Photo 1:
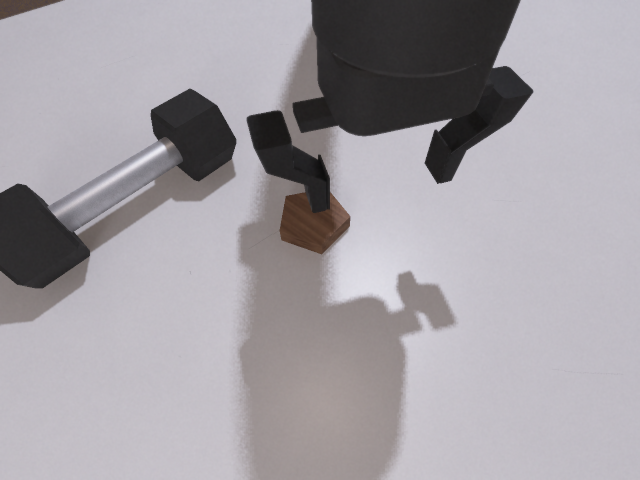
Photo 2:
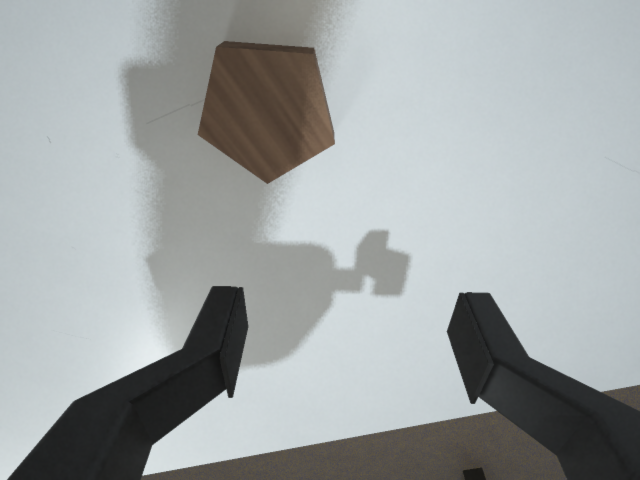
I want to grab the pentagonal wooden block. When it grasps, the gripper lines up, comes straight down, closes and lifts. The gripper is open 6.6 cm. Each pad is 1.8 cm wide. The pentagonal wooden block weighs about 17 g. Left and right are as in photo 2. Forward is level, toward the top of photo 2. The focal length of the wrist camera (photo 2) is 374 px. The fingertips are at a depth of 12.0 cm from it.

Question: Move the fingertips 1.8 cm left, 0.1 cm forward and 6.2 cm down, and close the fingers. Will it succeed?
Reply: No

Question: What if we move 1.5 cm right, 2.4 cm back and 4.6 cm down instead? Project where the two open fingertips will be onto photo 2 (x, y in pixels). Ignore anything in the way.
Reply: (301, 270) and (446, 274)

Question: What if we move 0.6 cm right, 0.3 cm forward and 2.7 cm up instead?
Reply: (250, 374) and (507, 381)

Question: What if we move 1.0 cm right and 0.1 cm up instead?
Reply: (278, 308) and (485, 314)
